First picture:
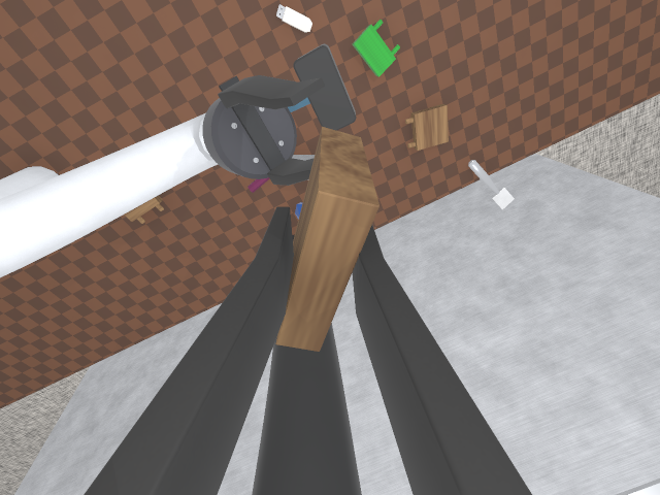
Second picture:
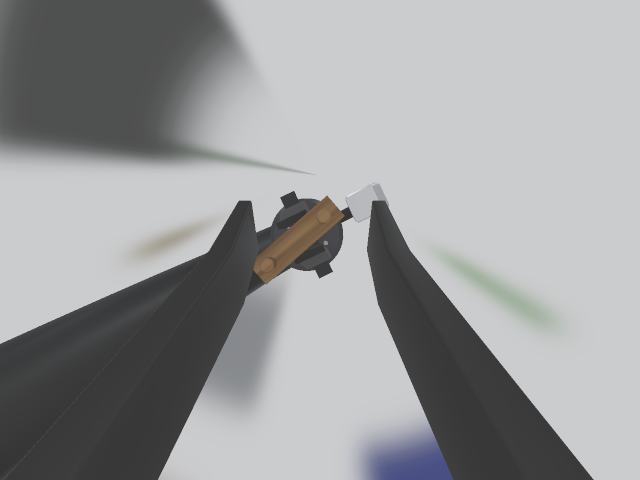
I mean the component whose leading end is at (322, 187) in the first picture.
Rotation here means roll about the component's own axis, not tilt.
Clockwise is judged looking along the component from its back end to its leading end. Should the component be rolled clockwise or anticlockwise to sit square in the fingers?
Anticlockwise
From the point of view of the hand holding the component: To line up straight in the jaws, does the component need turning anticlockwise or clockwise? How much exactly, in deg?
Anticlockwise, 15°
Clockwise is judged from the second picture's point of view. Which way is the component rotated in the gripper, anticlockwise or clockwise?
Anticlockwise
